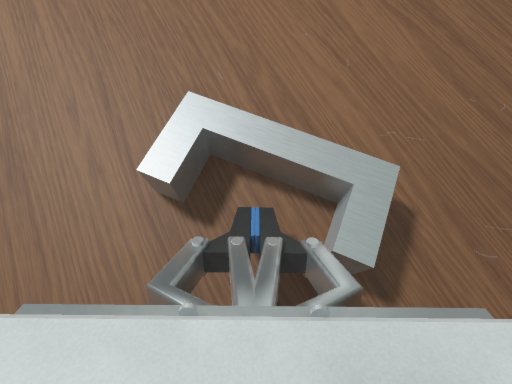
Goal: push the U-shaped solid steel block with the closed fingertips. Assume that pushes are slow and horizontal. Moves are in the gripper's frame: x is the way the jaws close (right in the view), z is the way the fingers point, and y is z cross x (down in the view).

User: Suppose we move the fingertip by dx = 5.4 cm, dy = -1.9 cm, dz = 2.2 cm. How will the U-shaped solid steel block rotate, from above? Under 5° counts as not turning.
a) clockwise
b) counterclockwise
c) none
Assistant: b

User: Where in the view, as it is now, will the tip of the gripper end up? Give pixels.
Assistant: (356, 163)

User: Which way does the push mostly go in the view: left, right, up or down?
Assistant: right

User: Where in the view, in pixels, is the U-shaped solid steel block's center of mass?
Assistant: (272, 168)

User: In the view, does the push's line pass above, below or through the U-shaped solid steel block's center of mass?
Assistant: Below it

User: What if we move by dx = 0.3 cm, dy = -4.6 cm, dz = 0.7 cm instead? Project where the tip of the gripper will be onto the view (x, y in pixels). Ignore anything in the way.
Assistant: (263, 117)

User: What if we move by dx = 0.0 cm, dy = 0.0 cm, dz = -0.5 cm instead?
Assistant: (255, 221)
